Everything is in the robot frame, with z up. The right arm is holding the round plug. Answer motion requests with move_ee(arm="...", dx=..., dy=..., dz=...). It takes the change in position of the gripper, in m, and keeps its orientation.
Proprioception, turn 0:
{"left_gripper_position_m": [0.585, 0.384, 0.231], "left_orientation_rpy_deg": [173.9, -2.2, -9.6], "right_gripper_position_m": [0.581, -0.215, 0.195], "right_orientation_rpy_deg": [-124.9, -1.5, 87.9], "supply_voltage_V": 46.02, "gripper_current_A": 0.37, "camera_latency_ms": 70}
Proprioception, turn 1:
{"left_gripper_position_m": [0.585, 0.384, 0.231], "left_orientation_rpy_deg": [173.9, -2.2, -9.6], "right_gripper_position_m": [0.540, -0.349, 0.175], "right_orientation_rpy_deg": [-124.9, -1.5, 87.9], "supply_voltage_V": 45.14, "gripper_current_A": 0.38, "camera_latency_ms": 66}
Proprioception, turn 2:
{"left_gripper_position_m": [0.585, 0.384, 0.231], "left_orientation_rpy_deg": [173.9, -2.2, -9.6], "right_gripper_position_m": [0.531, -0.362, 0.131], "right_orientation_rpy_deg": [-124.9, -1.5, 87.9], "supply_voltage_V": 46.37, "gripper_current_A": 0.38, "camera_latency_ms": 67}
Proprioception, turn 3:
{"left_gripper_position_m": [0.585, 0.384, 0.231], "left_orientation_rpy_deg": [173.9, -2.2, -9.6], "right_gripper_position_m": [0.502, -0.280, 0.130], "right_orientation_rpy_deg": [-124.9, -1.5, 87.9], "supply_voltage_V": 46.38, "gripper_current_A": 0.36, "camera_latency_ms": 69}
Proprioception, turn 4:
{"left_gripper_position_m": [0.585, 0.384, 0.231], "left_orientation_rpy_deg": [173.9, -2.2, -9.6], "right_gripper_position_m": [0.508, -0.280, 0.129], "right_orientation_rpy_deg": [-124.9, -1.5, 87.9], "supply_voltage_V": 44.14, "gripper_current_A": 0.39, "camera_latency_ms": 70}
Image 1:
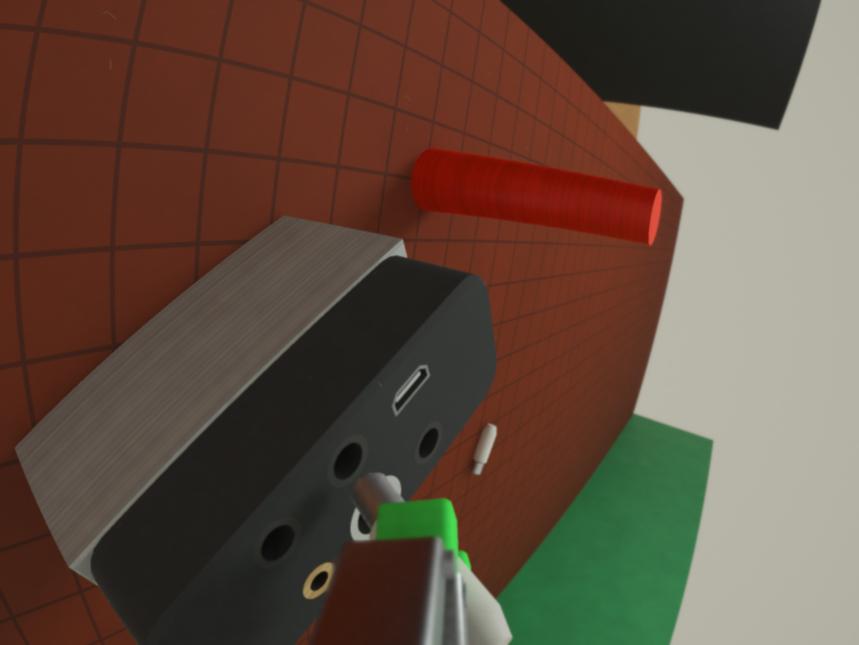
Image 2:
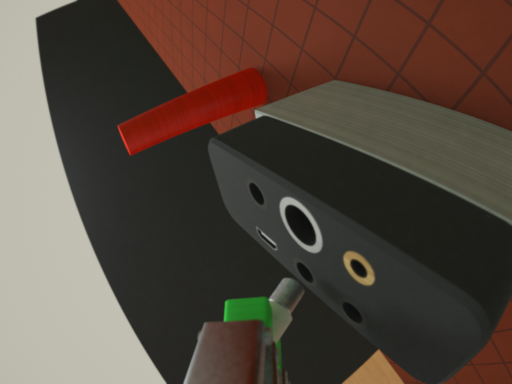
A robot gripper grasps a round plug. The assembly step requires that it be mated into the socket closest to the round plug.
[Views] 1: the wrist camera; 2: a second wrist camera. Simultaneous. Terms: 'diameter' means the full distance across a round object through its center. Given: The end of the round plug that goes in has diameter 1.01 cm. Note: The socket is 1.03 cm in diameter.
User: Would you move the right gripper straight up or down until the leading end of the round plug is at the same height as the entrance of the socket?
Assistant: move_ee(arm="right", dx=0.000, dy=0.000, dz=-0.007)
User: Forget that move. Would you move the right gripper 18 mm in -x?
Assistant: move_ee(arm="right", dx=-0.018, dy=0.000, dz=0.000)
